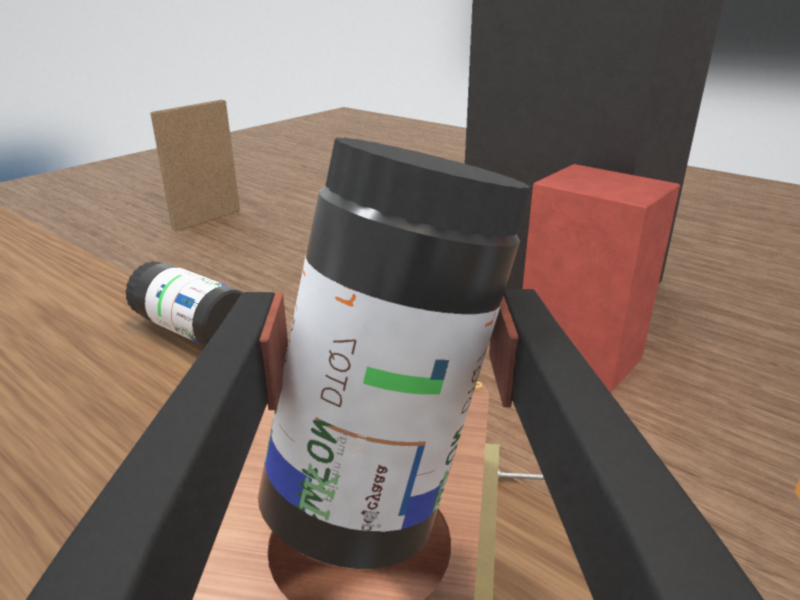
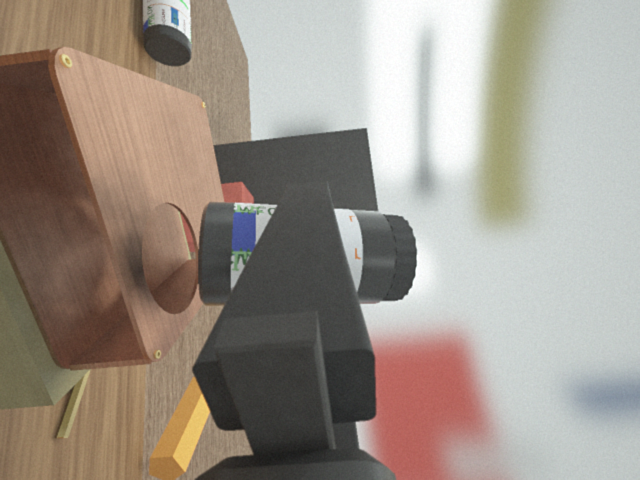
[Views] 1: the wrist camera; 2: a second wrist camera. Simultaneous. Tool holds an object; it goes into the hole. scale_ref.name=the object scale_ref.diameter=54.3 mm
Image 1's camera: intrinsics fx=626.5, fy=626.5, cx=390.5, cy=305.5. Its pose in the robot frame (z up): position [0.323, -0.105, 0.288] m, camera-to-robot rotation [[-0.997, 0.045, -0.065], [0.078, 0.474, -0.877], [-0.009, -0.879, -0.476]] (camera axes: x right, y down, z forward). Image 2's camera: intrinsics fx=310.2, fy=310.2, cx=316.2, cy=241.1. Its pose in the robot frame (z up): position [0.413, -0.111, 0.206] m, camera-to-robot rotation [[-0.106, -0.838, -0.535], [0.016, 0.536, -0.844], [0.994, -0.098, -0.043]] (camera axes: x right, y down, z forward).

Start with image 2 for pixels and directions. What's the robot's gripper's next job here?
Swing the object's rear end 7 degrees up in the image and 16 degrees closer to the camera, pivoting on its leading end. Move the object 6.3 mm farther from the camera. Then slide it straight in.
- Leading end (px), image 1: [344, 510]
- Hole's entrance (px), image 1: [359, 539]
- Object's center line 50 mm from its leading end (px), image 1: [381, 365]
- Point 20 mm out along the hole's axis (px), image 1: [357, 495]
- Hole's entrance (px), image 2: [175, 257]
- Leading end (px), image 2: [205, 253]
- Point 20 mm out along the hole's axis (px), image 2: [211, 254]
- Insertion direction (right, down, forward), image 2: [-0.99, 0.10, 0.04]
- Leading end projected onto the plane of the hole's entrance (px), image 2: [169, 256]
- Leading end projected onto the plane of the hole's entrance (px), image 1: [347, 552]
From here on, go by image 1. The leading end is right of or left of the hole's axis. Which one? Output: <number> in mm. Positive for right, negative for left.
-4.3
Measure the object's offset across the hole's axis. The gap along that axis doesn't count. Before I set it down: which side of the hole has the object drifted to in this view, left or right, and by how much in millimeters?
Left, 4.3 millimeters
